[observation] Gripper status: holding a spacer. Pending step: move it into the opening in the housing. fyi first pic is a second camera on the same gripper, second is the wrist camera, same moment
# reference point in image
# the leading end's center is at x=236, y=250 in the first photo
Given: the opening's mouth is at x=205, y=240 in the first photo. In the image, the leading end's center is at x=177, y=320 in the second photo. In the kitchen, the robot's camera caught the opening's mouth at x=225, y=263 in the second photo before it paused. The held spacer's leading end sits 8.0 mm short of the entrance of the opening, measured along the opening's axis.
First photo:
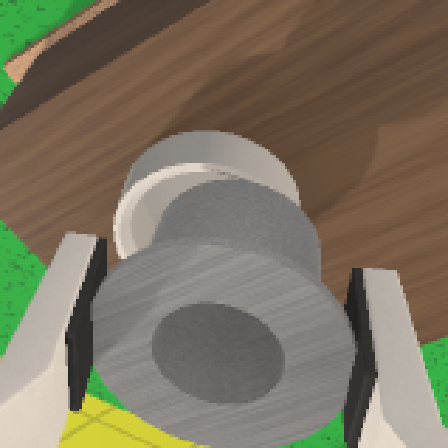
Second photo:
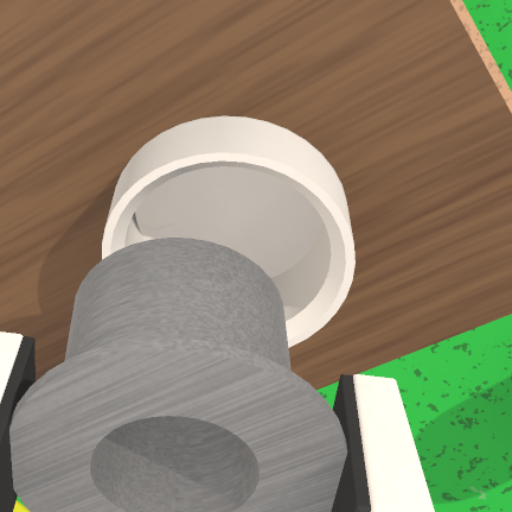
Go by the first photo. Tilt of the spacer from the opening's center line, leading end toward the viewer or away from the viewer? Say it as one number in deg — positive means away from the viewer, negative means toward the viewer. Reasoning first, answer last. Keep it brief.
Leading end at x=236, y=250
20 mm back along its center line: x=222, y=324
If it were straight, that would be at x=229, y=332
The difference has a component of 5.8 px toward the viewer
At about 4.24 px/mm, that's 5.8 / 4.24 = 1.4 mm
Its back end leans asin(1.4 / 20) = 4° that way, so its leading end points away from the viewer
Answer: +4
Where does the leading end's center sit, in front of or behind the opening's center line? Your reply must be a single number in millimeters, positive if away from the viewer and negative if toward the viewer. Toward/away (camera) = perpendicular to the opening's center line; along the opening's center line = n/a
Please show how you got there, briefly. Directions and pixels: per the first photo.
The first photo: leading end at x=236, y=250, opening at x=205, y=240
The second photo: leading end at x=177, y=320, opening at x=225, y=263
Let g be the gap along the axis, d the offset away from the first photo's camera, and s the offset to the right in the first photo
s ≈ 6.2 mm
In the first photo it looks 0.9 mm out along the axis: 0.66 g + 0.75 d - 0.02 s = 0.9
In the second photo it looks 8.9 mm out along the axis: 0.59 g - 0.81 d - 0.06 s = 8.9
Solving: g = 8.0 mm, d = -5.6 mm
Answer: -5.6
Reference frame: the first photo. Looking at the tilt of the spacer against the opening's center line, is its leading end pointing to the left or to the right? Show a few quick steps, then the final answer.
Leading end at x=236, y=250
20 mm back along its center line: x=222, y=324
If it were straight, that would be at x=229, y=332
The difference has a component of 7.6 px to the left
At about 6.1 px/mm, that's 7.6 / 6.1 = 1.2 mm
Its back end leans asin(1.2 / 20) = 3° that way, so its leading end points to the right
Answer: Right
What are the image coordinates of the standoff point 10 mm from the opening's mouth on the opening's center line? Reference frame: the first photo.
x=200, y=275
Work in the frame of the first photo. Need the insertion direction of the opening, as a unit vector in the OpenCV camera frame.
[0.14, -0.51, 0.85]
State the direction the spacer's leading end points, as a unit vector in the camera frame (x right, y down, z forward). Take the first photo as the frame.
[0.19, -0.44, 0.88]
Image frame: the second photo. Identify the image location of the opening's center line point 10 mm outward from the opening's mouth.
x=223, y=304
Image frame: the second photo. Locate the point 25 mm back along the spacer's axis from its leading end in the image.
x=174, y=459
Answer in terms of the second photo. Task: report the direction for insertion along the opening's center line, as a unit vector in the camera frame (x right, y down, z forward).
[0.14, -0.51, 0.85]
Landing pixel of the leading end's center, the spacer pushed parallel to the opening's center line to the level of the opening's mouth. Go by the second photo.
x=181, y=287
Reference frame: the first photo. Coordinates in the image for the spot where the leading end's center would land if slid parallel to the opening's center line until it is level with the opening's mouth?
x=238, y=223
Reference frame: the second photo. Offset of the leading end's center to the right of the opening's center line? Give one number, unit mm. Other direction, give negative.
-6.4
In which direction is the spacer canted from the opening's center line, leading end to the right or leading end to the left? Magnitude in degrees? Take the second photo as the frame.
Left, 3°
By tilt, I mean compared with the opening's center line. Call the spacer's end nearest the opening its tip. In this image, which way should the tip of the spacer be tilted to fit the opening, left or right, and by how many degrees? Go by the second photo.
Right, 3 degrees
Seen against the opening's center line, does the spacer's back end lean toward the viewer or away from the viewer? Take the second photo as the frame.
Away
